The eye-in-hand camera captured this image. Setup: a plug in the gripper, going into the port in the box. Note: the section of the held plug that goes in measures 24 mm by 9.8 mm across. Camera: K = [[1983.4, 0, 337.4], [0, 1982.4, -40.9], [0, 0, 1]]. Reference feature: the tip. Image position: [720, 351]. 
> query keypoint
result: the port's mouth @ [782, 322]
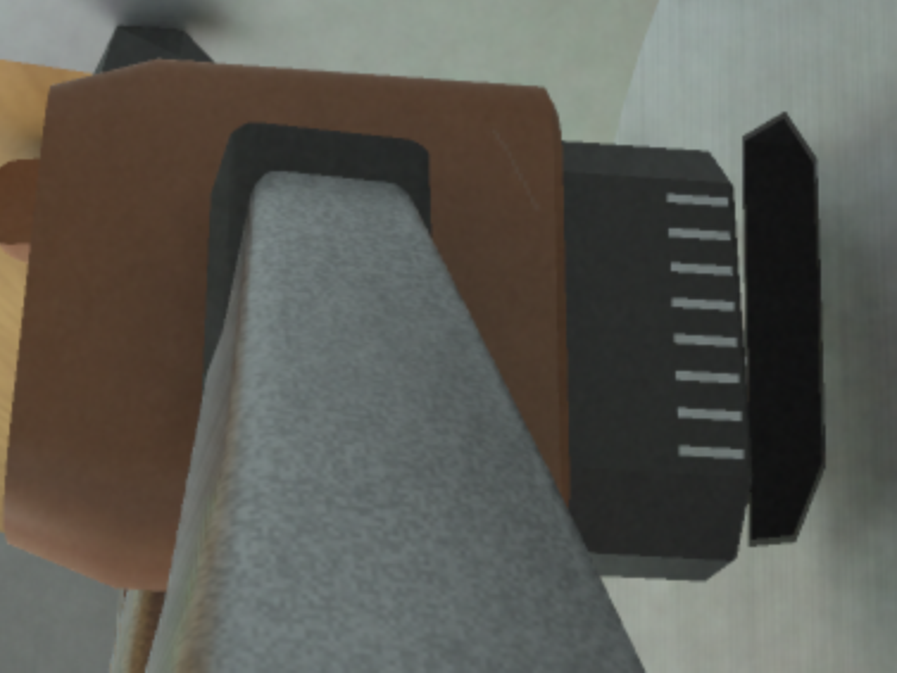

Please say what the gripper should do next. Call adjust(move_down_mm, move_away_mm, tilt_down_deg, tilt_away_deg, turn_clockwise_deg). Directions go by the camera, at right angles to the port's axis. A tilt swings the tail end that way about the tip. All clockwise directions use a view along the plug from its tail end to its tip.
adjust(-2.0, 2.3, -1, -6, 9)
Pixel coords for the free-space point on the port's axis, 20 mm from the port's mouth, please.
[454, 293]
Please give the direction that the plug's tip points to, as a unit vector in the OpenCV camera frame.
[0.99, 0.08, 0.07]
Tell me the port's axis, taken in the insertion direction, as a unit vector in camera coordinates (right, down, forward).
[0.98, 0.11, 0.17]
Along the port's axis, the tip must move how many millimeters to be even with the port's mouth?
4.7 mm
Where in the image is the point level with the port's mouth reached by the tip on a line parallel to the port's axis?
[796, 357]
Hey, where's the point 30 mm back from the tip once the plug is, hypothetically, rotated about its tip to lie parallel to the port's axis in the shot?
[203, 307]
